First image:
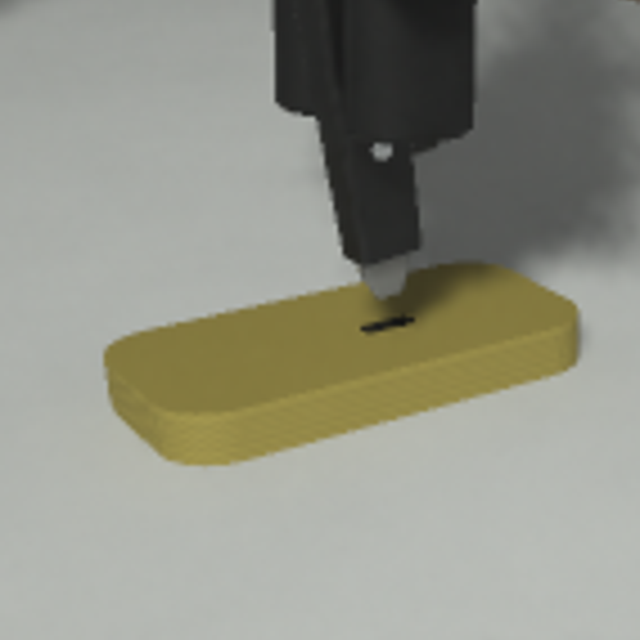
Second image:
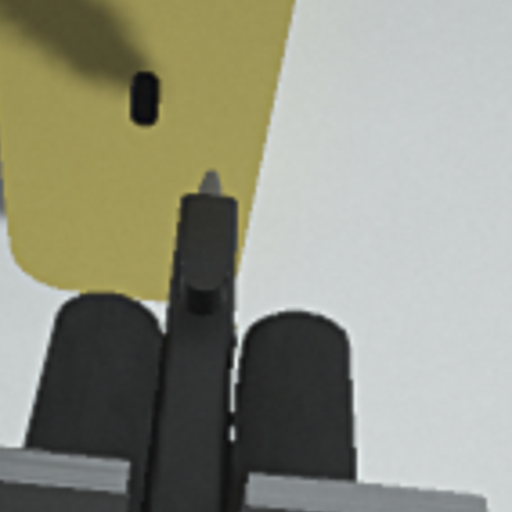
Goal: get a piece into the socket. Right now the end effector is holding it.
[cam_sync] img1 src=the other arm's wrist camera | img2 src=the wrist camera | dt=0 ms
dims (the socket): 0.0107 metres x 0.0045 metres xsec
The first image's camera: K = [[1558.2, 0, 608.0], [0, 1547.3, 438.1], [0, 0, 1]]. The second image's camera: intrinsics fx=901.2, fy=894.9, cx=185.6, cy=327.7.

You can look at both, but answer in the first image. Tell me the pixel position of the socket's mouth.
(387,324)

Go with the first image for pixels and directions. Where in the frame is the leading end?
(389,293)

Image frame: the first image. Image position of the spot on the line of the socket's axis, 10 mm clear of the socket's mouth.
(384,273)

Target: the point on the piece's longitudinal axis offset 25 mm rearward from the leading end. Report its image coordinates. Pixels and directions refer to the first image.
(368,156)

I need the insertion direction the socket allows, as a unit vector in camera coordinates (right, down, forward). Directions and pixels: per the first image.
[0.00, 0.90, 0.44]

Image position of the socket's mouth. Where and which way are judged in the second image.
(144,100)

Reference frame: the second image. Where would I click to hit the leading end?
(210,180)

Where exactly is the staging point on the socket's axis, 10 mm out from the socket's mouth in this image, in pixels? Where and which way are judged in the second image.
(137,143)

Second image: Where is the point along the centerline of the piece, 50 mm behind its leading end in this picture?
(186,491)

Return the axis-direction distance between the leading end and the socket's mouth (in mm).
10.6 mm

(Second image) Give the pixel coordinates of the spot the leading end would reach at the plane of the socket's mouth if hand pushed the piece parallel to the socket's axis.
(215,134)

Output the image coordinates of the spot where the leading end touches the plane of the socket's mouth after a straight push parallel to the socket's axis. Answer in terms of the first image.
(392,350)

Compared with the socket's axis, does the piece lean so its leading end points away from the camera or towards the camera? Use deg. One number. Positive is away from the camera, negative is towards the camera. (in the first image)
+3

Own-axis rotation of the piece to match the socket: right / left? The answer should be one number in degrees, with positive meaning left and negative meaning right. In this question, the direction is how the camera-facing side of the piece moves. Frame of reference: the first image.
+3

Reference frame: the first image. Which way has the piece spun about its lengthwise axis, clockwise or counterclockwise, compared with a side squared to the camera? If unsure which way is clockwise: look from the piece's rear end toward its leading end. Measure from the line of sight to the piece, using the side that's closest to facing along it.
counterclockwise

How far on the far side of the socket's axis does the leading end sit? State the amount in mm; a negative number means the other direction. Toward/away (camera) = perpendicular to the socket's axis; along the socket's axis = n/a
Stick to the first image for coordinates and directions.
-12.4

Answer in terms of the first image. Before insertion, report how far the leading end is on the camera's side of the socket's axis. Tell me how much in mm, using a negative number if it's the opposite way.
+12.4

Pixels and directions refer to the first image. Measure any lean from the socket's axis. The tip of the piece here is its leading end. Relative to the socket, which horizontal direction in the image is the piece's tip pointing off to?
Right

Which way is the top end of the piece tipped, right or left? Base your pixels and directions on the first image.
It's tipped left.

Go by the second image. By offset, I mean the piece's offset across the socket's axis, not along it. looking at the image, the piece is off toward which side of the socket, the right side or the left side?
the right side

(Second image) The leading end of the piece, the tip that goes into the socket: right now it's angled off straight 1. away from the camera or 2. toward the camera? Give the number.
2

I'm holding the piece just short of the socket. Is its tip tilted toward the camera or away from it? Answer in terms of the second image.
Toward the camera.
